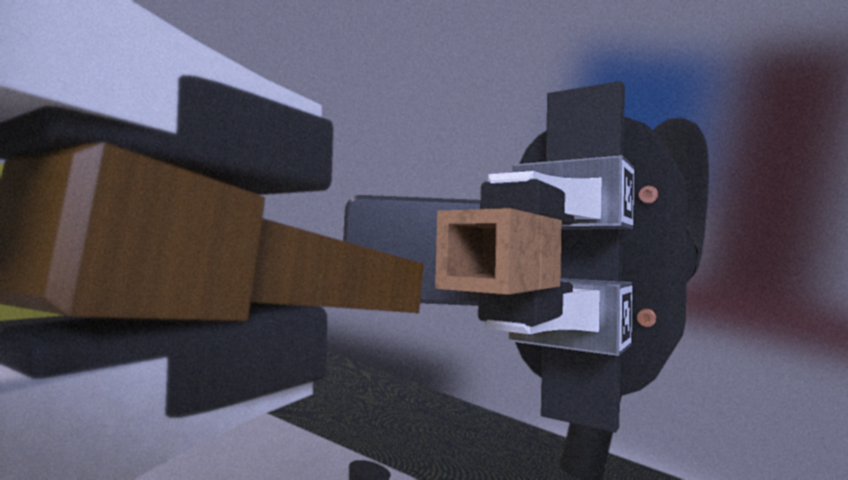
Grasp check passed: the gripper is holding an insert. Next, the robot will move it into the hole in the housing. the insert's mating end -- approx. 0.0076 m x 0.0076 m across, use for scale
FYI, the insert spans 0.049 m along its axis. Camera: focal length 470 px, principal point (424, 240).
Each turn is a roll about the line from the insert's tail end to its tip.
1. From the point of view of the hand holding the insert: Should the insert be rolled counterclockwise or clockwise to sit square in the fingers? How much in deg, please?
0°
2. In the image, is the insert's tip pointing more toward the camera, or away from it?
Away
